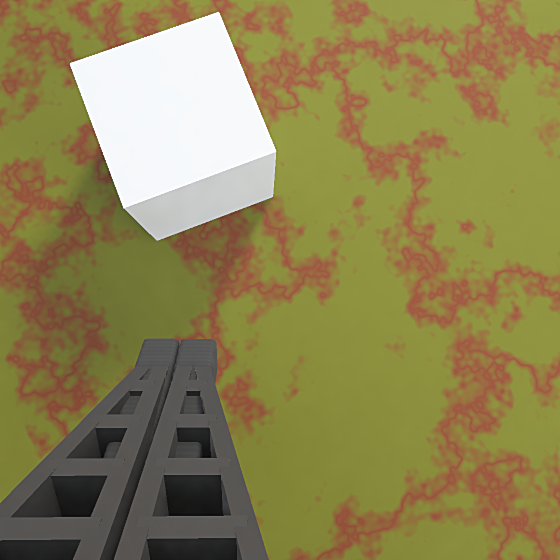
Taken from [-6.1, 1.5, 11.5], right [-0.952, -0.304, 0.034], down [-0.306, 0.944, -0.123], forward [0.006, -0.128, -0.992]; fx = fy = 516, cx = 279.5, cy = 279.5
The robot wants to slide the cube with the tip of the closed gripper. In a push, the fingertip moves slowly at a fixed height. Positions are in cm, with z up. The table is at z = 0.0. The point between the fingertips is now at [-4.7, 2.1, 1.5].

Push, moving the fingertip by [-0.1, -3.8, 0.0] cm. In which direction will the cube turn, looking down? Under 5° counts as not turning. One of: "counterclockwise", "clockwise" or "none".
counterclockwise

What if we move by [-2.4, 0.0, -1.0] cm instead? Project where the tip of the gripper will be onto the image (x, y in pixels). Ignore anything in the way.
[298, 388]

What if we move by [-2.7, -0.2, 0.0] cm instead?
[318, 388]

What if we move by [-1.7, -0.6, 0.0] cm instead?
[275, 349]

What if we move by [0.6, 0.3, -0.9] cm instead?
[155, 358]

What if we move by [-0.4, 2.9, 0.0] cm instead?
[149, 514]

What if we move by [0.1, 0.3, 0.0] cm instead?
[170, 368]

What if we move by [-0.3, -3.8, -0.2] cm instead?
[256, 177]

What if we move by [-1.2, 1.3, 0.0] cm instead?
[220, 442]
